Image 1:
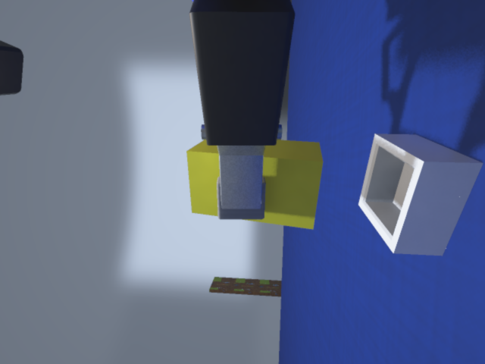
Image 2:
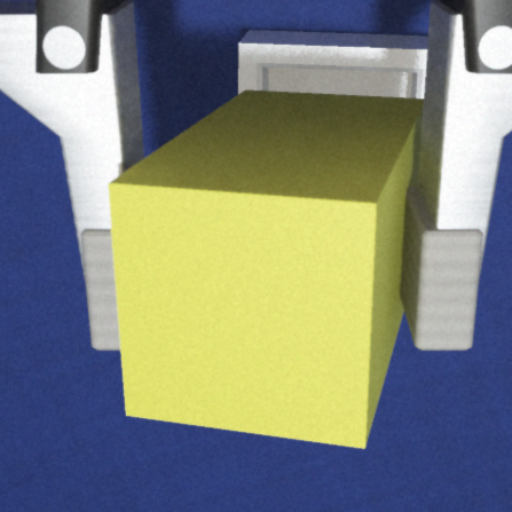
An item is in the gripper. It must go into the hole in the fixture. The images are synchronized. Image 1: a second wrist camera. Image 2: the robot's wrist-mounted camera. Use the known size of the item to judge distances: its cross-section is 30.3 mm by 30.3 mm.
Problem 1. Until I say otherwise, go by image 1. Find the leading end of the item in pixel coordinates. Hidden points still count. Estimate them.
(316, 182)
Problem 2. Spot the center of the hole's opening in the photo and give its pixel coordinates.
(383, 188)
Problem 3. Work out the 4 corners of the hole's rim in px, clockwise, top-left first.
(376, 145), (412, 169), (390, 237), (363, 201)
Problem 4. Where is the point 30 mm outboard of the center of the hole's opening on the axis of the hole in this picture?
(315, 186)
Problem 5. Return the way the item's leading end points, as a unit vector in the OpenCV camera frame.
[0.97, 0.10, -0.21]
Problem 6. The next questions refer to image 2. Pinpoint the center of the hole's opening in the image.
(335, 147)
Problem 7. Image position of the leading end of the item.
(331, 182)
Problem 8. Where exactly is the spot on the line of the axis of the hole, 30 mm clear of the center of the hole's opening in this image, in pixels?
(331, 191)
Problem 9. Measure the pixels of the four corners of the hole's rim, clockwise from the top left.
(261, 67), (418, 73), (405, 221), (259, 214)
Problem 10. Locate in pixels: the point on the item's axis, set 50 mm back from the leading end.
(253, 299)
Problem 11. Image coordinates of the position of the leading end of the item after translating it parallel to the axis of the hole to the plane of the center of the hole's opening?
(335, 139)
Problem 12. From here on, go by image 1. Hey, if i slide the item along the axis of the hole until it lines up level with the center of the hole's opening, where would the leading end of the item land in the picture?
(384, 185)
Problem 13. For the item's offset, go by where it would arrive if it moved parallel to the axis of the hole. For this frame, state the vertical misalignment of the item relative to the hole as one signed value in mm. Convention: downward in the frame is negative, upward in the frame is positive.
+1.5 mm
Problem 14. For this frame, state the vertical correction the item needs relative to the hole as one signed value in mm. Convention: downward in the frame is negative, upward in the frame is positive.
-1.5 mm
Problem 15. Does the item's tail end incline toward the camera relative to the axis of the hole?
no
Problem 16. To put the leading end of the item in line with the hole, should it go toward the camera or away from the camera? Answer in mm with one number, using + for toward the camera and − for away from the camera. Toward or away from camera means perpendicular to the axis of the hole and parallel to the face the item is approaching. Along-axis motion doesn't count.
-0.6
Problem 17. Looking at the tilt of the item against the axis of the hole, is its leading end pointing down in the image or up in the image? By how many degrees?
down, 4°
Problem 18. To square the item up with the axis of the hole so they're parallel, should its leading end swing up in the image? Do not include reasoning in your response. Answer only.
yes
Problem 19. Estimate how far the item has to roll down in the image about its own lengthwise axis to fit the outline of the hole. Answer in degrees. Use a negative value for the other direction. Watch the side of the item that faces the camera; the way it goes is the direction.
+1
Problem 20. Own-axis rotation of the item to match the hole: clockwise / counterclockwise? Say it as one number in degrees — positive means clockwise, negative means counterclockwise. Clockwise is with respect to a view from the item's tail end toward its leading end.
+1
